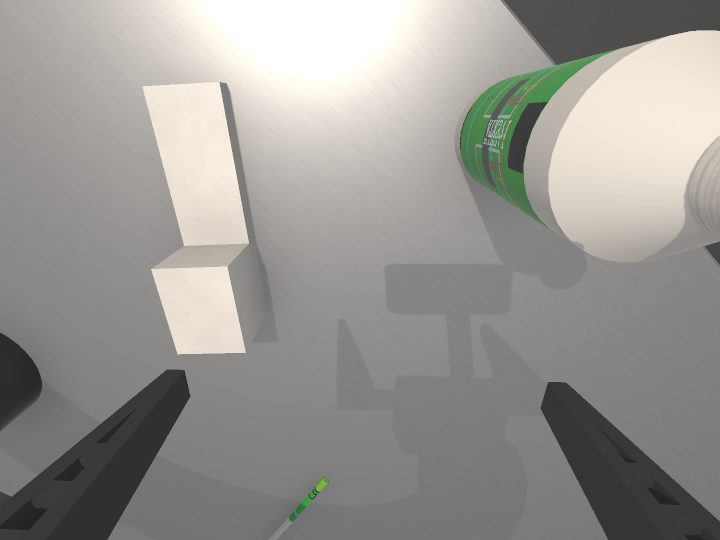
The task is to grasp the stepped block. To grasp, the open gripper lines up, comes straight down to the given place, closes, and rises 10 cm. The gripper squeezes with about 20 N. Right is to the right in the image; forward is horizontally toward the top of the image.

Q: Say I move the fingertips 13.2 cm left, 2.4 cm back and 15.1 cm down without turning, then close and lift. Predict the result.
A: A finger hits the stepped block on the way in.

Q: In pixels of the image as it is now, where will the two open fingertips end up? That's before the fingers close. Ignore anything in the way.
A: [108, 253] and [240, 256]

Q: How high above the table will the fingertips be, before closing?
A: 1.5 cm

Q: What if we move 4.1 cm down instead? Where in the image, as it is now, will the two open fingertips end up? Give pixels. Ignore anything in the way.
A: [240, 305] and [493, 312]

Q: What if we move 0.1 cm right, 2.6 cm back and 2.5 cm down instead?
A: [237, 393] and [498, 401]
